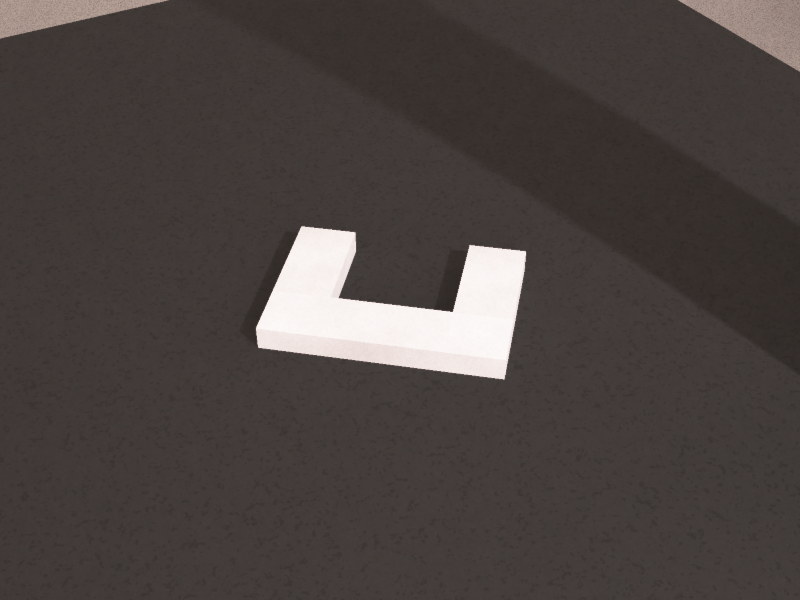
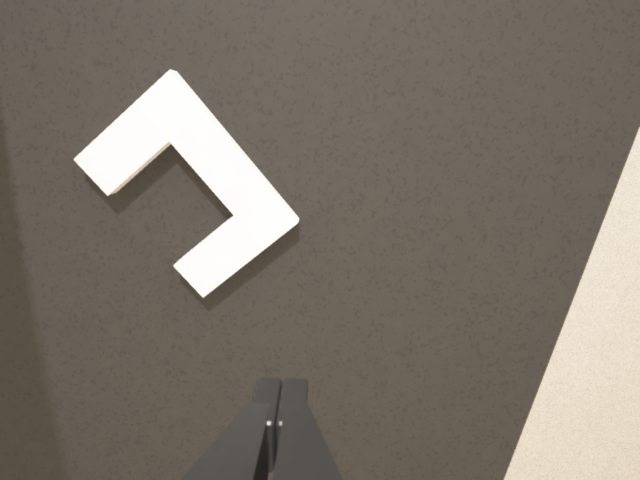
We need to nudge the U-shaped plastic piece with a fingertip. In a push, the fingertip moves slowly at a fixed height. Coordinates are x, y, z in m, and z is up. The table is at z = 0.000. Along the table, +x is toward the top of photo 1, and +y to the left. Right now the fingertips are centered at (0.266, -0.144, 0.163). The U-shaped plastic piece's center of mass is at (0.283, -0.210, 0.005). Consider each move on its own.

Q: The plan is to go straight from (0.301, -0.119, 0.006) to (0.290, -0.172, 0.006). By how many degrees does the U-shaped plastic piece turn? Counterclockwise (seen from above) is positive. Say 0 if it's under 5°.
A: 0

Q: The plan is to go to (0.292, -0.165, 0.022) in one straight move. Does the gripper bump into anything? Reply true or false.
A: false

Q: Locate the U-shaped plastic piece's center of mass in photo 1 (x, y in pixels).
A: (393, 307)

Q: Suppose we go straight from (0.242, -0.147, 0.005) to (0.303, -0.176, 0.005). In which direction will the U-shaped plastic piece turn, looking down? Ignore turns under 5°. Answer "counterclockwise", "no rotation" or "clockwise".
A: clockwise

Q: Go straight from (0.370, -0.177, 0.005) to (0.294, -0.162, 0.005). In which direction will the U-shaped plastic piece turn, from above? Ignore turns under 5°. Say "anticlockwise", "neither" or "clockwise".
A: anticlockwise

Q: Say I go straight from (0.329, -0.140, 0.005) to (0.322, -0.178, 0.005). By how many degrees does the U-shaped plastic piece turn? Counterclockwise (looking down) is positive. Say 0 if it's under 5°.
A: -10

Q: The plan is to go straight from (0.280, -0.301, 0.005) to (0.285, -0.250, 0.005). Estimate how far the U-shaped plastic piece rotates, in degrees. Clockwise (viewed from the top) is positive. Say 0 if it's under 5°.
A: 0

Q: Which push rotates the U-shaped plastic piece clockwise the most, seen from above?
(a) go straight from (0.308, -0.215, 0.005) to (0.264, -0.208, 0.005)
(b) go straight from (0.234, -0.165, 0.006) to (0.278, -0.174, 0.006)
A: (b)

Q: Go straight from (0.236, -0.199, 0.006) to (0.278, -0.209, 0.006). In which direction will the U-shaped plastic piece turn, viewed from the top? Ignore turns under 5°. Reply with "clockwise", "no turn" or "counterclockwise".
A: no turn

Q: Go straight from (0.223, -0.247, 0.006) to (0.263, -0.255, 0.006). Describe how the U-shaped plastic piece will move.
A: It slides, and turns counterclockwise by about 20° (seen from above).

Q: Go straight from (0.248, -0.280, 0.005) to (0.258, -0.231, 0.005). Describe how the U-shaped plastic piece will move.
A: It slides, and turns clockwise by about 10° (seen from above).

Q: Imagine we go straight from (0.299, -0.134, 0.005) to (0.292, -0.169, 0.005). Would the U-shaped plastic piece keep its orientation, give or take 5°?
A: Yes

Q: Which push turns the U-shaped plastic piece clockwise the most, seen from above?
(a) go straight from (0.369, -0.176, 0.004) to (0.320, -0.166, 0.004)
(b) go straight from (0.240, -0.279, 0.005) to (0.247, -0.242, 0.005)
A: (b)
